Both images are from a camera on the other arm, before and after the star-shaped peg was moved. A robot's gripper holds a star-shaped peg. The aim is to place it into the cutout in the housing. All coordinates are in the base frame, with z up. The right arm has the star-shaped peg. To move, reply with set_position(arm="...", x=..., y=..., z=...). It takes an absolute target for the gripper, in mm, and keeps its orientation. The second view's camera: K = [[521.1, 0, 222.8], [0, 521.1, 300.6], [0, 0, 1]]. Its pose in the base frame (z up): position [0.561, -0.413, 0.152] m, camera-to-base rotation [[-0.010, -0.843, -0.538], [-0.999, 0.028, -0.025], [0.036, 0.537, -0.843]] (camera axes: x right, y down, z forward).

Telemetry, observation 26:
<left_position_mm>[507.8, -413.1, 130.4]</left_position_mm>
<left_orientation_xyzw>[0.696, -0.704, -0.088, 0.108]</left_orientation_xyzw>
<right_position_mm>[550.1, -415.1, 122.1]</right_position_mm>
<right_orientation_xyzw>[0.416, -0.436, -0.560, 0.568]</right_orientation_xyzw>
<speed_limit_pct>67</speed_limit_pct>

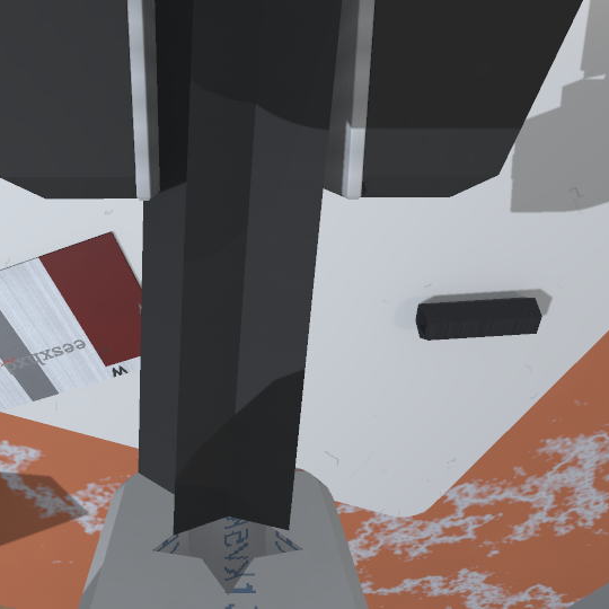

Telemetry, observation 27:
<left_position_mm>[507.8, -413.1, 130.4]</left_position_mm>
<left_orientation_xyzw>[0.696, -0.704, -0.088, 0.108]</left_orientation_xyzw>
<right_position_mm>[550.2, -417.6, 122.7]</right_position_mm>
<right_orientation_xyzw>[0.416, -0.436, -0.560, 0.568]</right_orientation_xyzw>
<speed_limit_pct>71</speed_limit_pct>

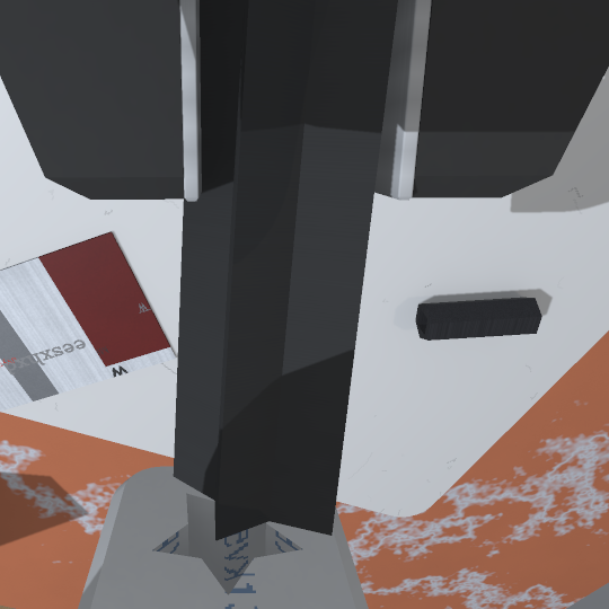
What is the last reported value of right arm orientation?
[0.416, -0.436, -0.560, 0.568]
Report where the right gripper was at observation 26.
[550.1, -415.1, 122.1]
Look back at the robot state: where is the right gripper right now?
[550.2, -417.6, 122.7]
